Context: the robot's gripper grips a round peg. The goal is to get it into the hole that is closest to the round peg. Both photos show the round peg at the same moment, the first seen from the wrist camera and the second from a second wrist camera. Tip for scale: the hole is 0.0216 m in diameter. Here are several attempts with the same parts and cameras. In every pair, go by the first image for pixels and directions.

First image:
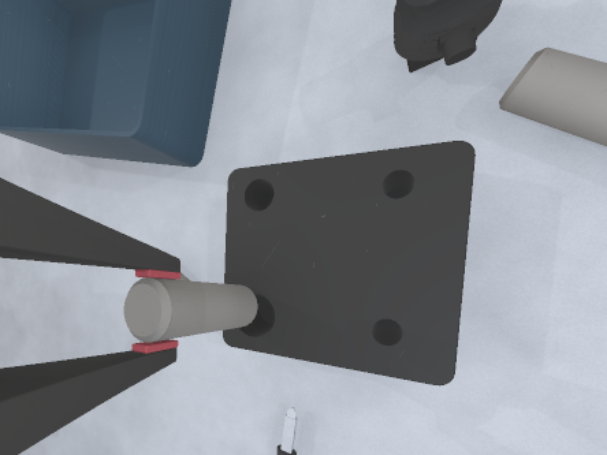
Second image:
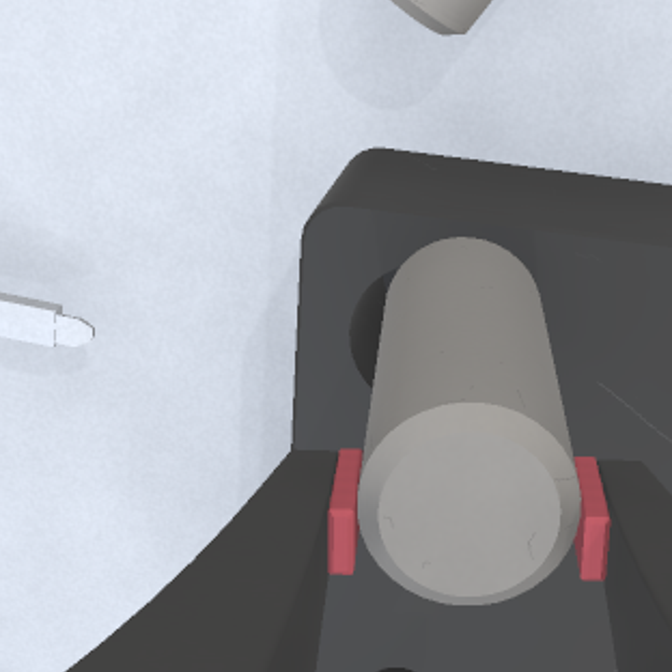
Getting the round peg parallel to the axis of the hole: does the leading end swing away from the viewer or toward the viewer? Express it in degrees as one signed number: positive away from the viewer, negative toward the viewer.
0
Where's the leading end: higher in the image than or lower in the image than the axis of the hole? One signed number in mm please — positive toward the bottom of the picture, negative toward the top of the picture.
-6.2
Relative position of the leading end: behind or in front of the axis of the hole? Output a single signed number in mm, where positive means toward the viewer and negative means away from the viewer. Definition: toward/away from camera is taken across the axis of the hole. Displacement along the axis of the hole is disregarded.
-4.0
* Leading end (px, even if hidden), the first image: (240, 305)
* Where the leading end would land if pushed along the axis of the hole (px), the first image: (243, 305)

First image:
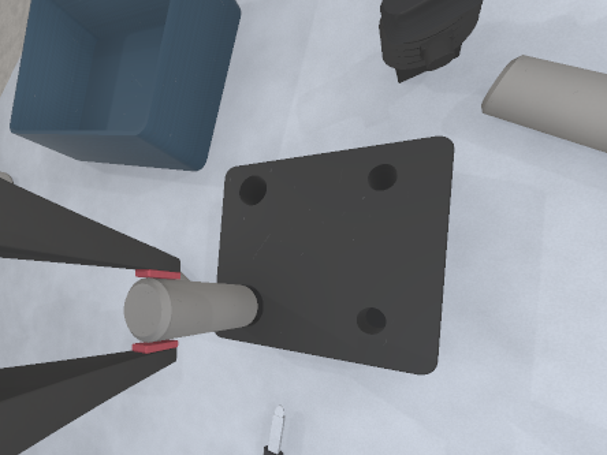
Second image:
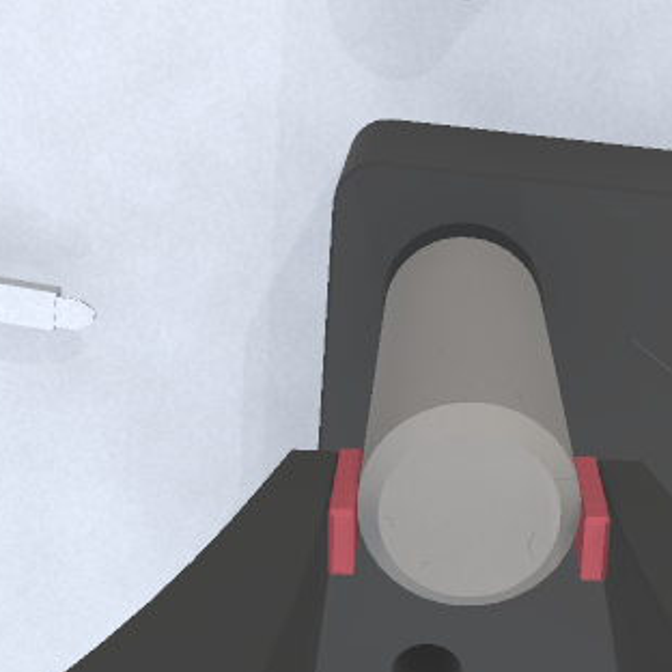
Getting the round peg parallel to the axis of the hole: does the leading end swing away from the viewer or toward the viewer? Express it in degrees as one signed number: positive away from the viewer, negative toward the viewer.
0
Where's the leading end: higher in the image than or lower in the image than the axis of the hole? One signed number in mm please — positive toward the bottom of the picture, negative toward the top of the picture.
0.0
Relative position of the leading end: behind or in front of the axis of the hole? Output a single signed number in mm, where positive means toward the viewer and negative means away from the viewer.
0.0
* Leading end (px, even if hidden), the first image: (240, 305)
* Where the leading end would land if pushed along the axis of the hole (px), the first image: (243, 305)

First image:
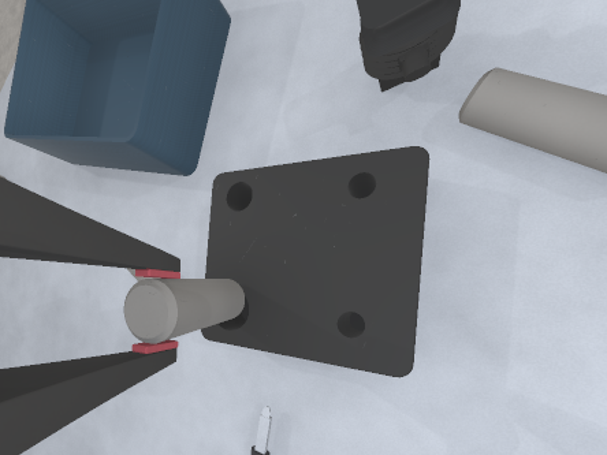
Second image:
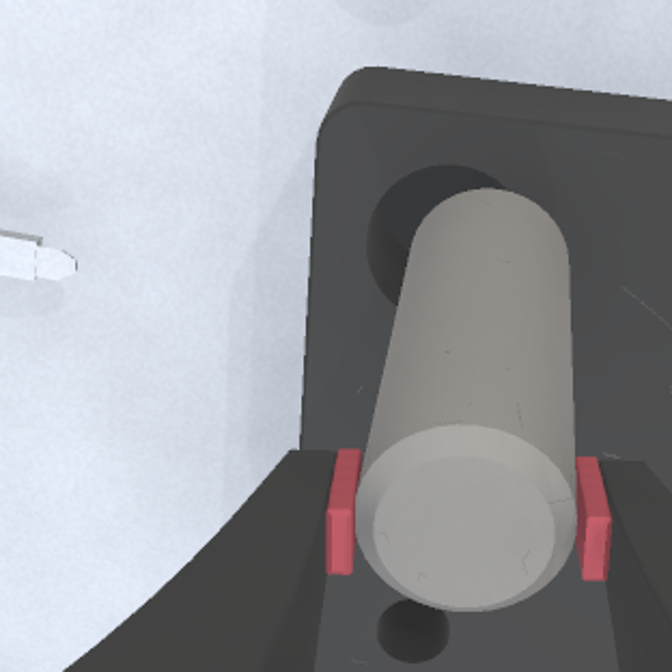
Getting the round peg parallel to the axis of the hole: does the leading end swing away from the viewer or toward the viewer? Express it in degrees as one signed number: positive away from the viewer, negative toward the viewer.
-8
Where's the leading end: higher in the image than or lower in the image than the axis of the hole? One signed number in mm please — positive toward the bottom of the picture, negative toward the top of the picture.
-5.2
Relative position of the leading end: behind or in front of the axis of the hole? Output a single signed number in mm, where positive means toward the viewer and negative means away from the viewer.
0.7
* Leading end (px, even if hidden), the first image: (227, 298)
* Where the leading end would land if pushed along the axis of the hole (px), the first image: (231, 298)

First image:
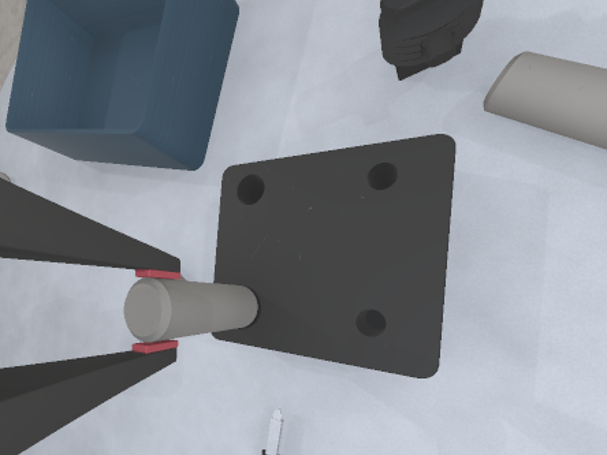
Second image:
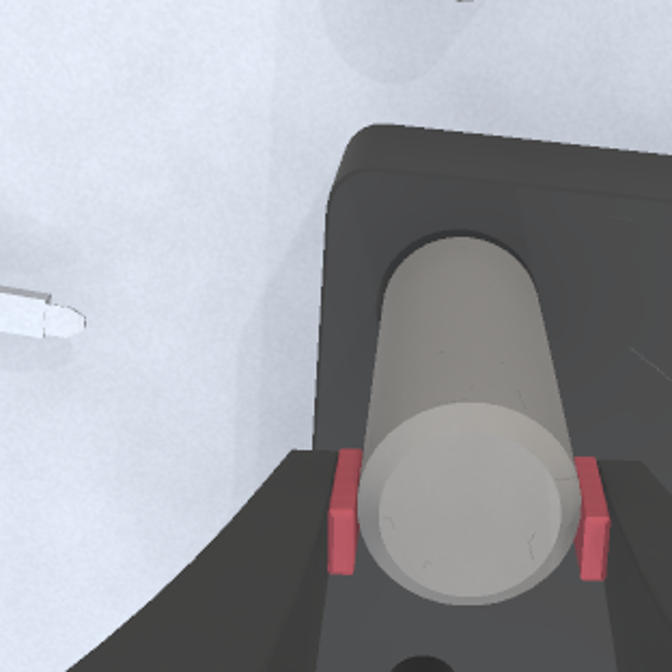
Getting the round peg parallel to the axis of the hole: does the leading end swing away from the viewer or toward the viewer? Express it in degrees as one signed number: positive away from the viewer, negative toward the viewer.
0
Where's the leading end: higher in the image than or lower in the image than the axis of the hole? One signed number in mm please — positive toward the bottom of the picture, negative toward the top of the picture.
-0.3
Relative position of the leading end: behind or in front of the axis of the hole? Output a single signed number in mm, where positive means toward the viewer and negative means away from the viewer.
-0.1
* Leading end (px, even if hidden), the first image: (240, 306)
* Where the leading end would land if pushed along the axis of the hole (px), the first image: (240, 306)

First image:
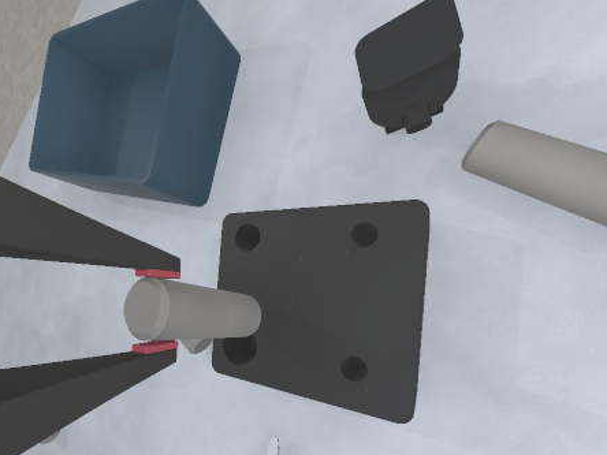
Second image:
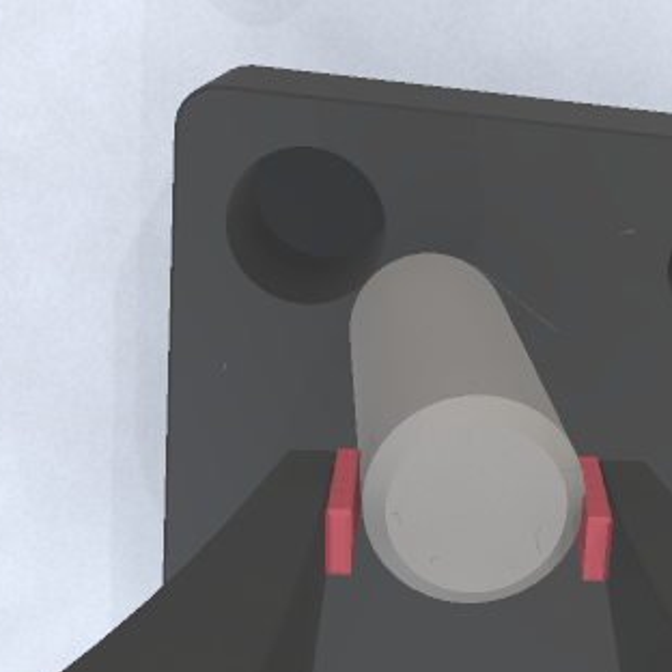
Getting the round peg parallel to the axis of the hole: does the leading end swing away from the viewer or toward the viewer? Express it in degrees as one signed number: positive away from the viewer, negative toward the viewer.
-1
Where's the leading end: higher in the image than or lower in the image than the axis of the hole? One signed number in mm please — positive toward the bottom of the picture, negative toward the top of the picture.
-14.0
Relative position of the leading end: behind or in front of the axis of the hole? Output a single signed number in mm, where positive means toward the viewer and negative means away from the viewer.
13.7
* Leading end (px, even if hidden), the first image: (244, 315)
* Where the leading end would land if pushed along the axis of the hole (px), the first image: (256, 314)

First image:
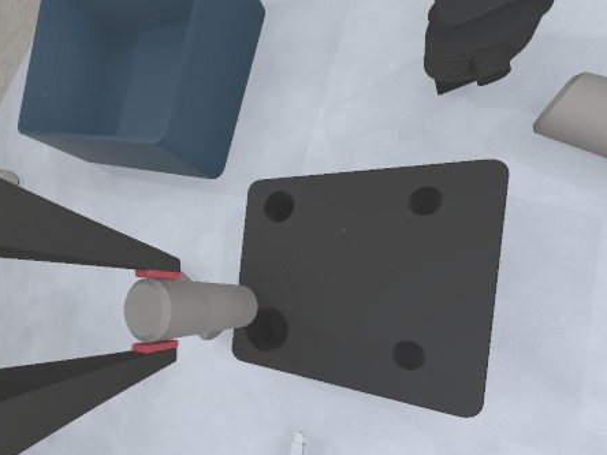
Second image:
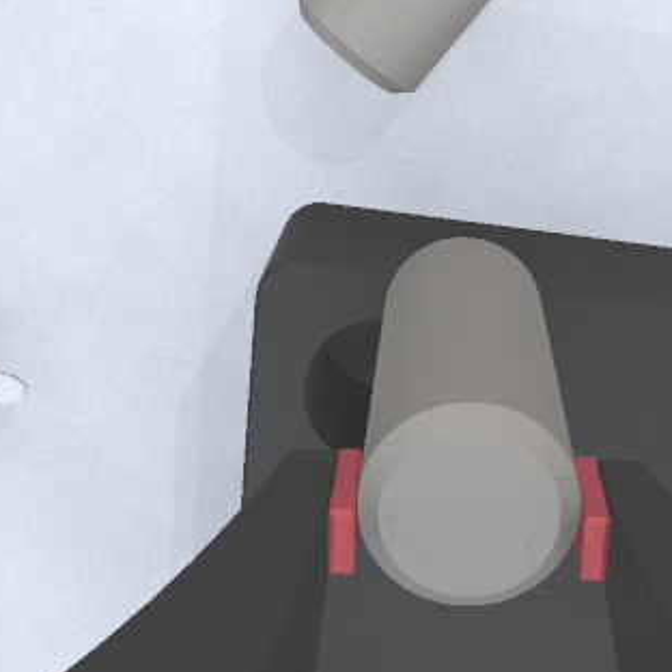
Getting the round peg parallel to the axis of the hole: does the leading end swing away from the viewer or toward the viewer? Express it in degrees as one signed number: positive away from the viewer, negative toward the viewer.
0
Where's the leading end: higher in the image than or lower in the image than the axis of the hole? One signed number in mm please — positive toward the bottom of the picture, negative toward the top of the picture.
-12.3
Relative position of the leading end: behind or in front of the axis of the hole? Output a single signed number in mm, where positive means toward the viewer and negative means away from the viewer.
-11.0
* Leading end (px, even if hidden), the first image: (240, 305)
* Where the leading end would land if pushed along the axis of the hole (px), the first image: (242, 305)
